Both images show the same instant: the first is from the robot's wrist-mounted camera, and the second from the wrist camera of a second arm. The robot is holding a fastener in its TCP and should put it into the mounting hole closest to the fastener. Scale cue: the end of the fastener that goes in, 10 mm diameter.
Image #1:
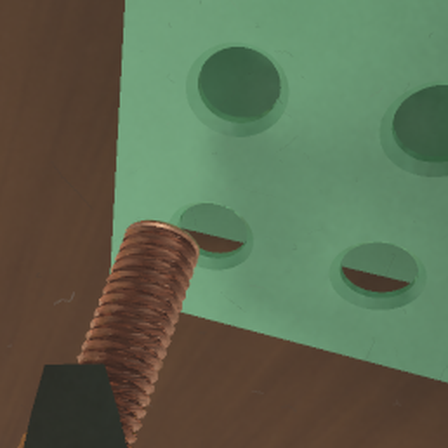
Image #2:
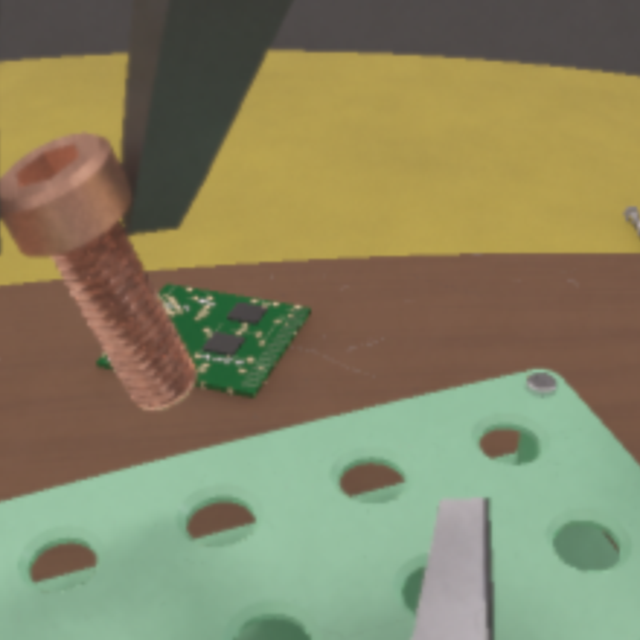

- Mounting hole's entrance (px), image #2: [219, 514]
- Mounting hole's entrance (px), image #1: [236, 91]
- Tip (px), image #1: [163, 241]
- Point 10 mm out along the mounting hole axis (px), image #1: [216, 136]
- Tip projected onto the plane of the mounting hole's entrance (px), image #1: [217, 121]
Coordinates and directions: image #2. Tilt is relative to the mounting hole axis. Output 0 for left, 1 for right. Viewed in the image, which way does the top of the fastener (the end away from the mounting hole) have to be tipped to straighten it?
1
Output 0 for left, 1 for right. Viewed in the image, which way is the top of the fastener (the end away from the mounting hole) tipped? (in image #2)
0
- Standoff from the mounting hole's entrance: 25.5 mm
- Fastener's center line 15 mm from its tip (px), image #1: [125, 346]
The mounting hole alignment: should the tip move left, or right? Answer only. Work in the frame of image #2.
Right
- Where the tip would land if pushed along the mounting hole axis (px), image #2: [186, 515]
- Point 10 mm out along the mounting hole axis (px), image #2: [213, 468]
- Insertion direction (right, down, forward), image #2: [-0.03, 0.70, 0.71]
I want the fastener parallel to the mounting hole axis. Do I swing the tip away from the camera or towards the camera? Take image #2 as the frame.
Towards
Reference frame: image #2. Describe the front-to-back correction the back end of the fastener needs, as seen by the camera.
Leaning away from the camera
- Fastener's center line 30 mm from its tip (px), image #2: [73, 216]
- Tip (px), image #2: [165, 386]
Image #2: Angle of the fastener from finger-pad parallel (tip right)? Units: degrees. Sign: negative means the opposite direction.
22.6
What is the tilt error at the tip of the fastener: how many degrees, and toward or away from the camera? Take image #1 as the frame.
15.8° toward the camera
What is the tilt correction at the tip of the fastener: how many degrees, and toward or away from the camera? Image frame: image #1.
15.8° away from the camera
